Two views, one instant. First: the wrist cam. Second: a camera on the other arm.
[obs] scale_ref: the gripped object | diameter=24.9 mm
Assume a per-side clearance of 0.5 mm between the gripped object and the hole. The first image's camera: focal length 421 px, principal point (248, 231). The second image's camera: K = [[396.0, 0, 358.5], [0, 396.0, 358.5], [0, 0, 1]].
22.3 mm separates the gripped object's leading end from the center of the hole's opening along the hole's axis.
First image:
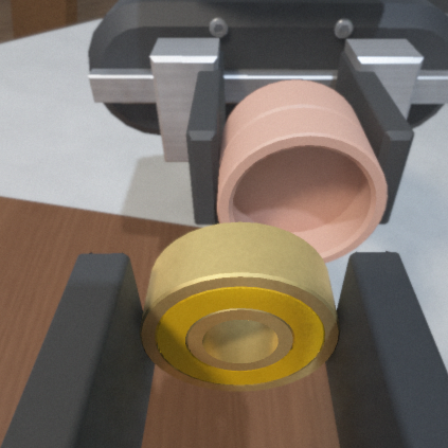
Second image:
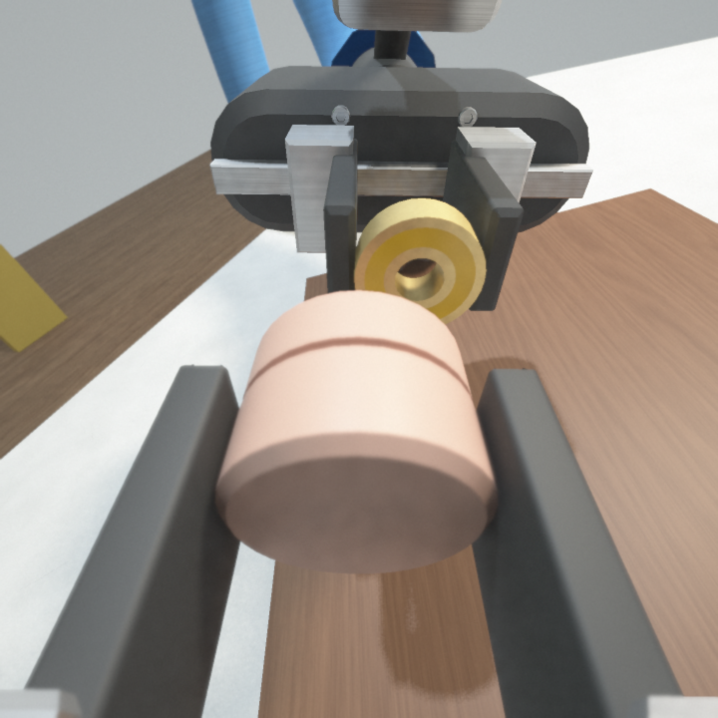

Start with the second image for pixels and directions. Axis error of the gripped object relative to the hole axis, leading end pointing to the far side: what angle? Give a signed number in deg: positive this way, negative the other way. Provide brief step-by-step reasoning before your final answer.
Leading end at (419, 280)
10 mm back along its center line: (414, 255)
If it were straight, that would be at (414, 254)
The difference has a component of 0.2 px to the far side
At about 4.31 px/mm, that's 0.2 / 4.31 = 0.0 mm
Its rear end leans asin(0.0 / 10) = 0° that way
Answer: 0

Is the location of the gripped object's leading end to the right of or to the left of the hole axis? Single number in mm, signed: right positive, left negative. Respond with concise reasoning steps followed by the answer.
Leading end at (419, 280), hole at (358, 375)
Gap along the axis ≈ 22.3 mm
Pushed straight in, it lands at (434, 360)
Its miss has a component of 77.7 px right
Scale that way ≈ 6.56 px/mm
Offset = 77.7 / 6.56 = 11.8 mm
Answer: 11.8

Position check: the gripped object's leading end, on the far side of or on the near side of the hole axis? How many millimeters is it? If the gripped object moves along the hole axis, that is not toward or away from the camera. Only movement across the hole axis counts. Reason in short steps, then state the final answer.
The second image: leading end at (419, 280), hole at (358, 375)
The first image: leading end at (240, 290), hole at (301, 210)
Let g be the gap along the axis, d the offset away from the second image's camera, and s the offset to the right in the second image
s ≈ 11.9 mm
In the second image it looks 18.2 mm out along the axis: 0.71 g - 0.7 d + 0.09 s = 18.2
In the first image it looks 9.4 mm out along the axis: 0.63 g + 0.73 d - 0.28 s = 9.4
Solving: g = 22.3 mm, d = -1.8 mm
Answer: Near side, 1.8 mm
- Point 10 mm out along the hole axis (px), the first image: (308, 247)
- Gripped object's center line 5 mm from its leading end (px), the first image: (240, 319)
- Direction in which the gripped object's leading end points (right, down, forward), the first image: [-0.02, -0.66, 0.75]
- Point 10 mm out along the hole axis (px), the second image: (358, 334)
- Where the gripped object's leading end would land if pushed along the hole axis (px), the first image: (239, 195)
